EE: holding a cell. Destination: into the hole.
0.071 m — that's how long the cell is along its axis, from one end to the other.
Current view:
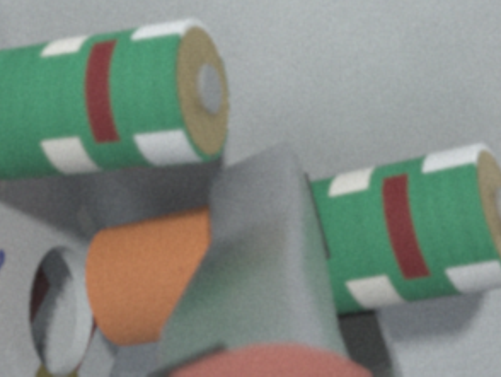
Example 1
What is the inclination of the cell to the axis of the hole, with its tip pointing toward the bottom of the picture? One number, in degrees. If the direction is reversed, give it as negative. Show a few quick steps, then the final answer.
Tip at (118, 285)
50 mm back along its center line: (376, 236)
If it were straight, that would be at (392, 274)
The difference has a component of 37.8 px toward the top of the picture
At about 6.55 px/mm, that's 37.8 / 6.55 = 5.8 mm
Its tail end leans asin(5.8 / 50) = 7° that way, so its tip points toward the bottom of the picture
Final answer: 7
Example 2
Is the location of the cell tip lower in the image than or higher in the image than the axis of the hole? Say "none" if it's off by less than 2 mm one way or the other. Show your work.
Tip at (118, 285), hole at (62, 309)
Gap along the axis ≈ 9.4 mm
Pushed straight in, it lands at (73, 287)
Its miss has a component of 21.2 px toward the top of the picture
Scale that way ≈ 5.75 px/mm
Offset = 21.2 / 5.75 = 3.7 mm
Final answer: Higher
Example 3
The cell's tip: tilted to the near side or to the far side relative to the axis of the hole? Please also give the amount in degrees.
Far side, 7°
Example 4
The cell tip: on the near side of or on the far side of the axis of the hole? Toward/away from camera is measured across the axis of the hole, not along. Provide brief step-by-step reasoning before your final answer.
Tip at (118, 285), hole at (62, 309)
Gap along the axis ≈ 9.4 mm
Pushed straight in, it lands at (73, 287)
Its miss has a component of 11.2 px to the far side
Scale that way ≈ 2.79 px/mm
Offset = 11.2 / 2.79 = 4.0 mm
Final answer: Far side
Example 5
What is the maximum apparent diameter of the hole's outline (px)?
130 px
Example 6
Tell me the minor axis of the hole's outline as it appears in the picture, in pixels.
63 px
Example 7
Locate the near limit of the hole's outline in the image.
(28, 311)
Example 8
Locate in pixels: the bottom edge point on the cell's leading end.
(125, 346)
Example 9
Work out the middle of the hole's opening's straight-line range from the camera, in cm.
19.4 cm
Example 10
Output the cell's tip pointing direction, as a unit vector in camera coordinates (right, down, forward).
[-0.83, 0.30, 0.47]
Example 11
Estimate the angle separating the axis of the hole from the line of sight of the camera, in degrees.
59°
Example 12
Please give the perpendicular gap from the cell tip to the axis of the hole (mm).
5.4 mm
